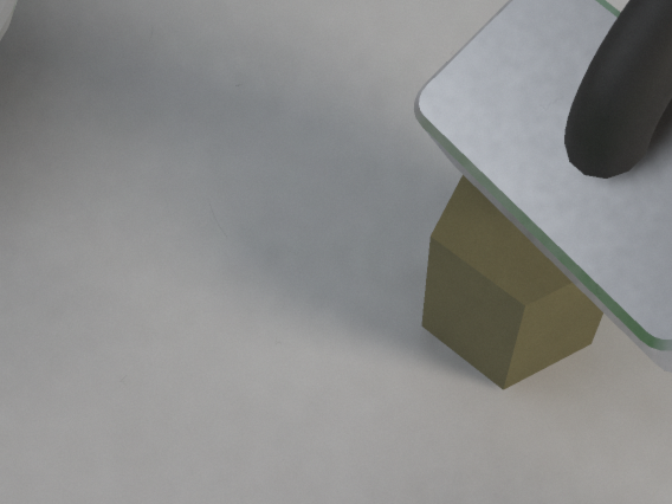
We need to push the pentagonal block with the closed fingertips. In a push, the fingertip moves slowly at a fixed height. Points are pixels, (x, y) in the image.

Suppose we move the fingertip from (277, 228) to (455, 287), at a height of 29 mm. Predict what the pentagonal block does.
It slides, and turns counterclockwise by about 25° (seen from above).

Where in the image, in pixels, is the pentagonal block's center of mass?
(517, 269)

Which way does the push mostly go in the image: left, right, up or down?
right
